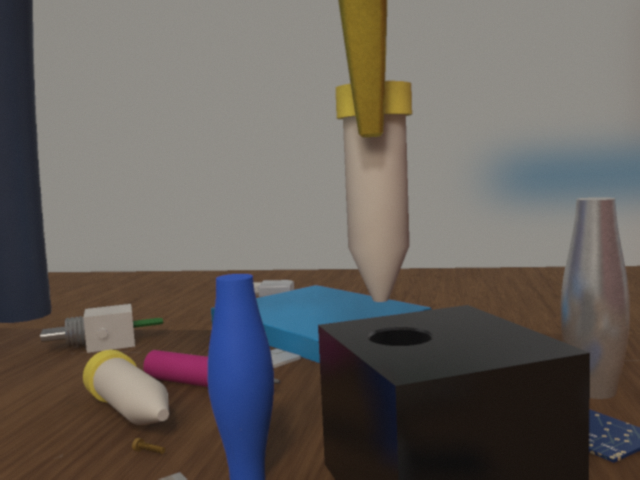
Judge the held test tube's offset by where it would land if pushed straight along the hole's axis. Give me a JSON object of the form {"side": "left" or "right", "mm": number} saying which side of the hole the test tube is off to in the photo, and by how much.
{"side": "left", "mm": 6.8}

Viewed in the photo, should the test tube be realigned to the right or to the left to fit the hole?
Right
